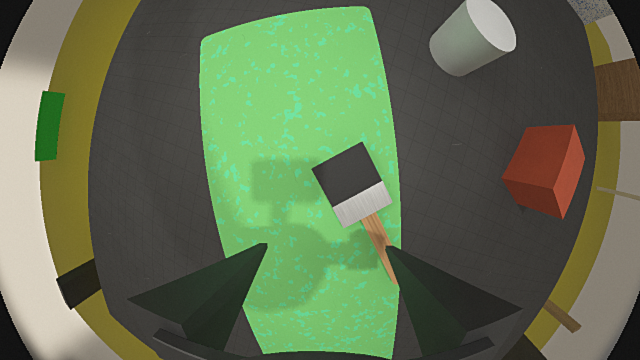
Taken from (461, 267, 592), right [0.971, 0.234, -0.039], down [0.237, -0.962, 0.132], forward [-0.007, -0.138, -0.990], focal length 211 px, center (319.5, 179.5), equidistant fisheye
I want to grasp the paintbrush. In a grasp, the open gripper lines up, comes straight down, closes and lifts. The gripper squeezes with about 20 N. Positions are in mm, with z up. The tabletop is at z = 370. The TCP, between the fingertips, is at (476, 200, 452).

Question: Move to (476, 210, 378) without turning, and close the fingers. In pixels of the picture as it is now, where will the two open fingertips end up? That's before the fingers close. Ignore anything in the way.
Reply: (288, 207) and (370, 208)

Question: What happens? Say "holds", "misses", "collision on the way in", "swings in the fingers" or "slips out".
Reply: collision on the way in

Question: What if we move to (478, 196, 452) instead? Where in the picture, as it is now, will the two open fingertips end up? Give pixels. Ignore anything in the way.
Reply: (269, 250) and (386, 252)

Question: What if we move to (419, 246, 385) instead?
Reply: (242, 163) and (326, 163)

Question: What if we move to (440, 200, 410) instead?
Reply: (244, 216) and (337, 220)

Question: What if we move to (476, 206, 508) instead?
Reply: (241, 279) and (414, 282)

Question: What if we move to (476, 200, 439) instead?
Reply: (272, 238) and (381, 240)

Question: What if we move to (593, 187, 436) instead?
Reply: (399, 276) and (474, 265)

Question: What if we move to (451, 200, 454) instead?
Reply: (236, 236) and (353, 242)

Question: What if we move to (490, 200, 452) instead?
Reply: (285, 250) and (401, 250)
